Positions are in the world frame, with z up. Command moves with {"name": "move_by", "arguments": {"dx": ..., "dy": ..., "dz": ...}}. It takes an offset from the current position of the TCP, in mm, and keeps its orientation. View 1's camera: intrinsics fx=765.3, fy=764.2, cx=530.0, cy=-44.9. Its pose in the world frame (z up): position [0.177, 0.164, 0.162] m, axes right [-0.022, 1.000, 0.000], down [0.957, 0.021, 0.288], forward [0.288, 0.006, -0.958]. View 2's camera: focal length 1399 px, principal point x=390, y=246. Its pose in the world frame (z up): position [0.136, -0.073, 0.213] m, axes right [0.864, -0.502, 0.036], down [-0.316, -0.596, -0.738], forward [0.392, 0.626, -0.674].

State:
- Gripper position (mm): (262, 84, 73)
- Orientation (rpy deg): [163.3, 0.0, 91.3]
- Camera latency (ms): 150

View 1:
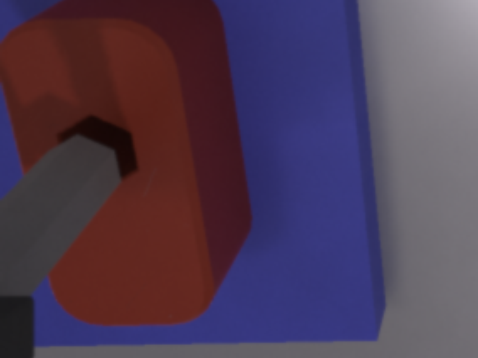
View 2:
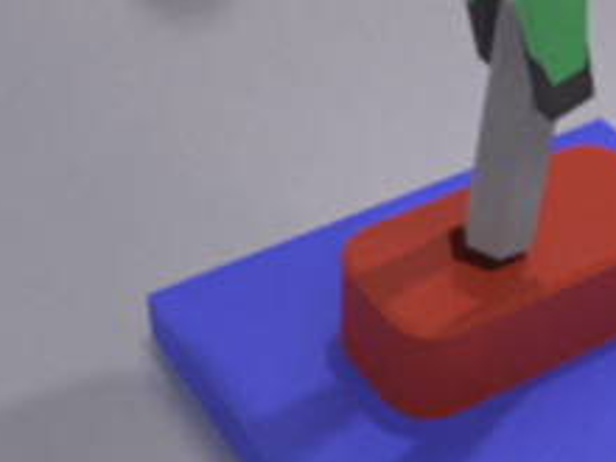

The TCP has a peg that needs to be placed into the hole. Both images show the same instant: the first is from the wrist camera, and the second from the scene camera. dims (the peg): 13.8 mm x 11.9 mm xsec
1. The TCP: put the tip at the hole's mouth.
{"name": "move_by", "arguments": {"dx": -1, "dy": 1, "dz": -2}}
